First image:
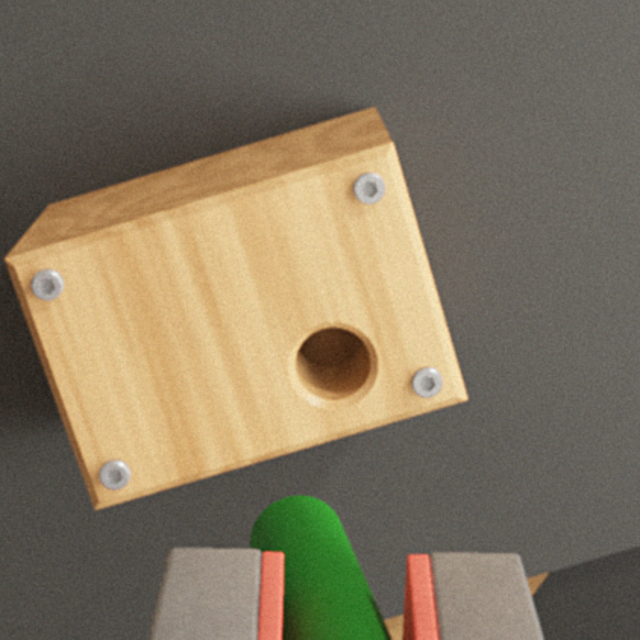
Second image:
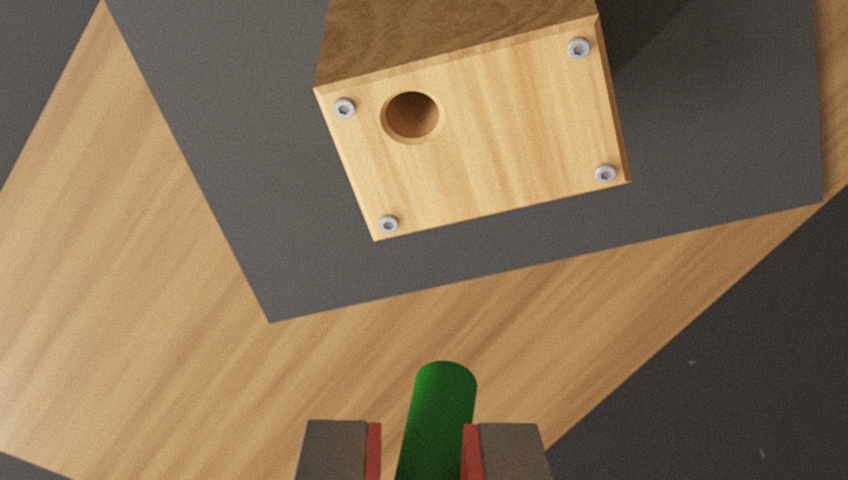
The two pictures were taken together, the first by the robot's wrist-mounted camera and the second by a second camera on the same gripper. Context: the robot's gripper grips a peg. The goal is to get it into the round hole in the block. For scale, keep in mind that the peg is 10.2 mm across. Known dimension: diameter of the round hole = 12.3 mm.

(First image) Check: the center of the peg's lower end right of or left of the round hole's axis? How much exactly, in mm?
6 mm left
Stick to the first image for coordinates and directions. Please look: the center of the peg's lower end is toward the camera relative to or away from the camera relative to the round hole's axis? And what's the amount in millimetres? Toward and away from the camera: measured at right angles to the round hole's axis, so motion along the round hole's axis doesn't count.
4 mm toward
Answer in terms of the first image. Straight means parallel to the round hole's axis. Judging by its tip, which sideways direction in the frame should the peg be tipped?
Right
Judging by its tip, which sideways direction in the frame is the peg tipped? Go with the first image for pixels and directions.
Left
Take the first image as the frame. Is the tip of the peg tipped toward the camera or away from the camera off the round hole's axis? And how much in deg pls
1° toward
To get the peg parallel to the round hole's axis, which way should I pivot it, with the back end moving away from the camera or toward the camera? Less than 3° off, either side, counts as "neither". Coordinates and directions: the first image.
neither
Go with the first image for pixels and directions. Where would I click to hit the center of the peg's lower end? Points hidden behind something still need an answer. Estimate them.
(294,535)
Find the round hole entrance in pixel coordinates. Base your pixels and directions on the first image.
(333,365)
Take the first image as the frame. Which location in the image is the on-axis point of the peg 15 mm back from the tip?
(316,594)
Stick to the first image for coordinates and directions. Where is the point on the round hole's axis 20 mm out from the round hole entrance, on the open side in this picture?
(337,404)
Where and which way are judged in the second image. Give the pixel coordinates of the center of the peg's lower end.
(447,378)
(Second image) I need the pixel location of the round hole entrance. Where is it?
(412,117)
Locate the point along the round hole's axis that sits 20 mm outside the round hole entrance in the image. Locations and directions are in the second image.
(411,166)
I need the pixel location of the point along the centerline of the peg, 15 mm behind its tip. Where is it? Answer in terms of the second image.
(435,447)
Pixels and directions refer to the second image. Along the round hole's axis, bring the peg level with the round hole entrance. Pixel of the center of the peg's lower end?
(441,132)
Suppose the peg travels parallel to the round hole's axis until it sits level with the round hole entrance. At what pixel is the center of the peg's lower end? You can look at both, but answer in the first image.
(291,343)
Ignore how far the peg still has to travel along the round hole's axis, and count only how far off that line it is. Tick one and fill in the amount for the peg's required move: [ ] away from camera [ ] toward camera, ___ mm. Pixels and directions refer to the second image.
Toward camera, 4 mm
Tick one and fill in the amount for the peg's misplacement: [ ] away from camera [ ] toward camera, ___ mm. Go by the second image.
Away from camera, 4 mm
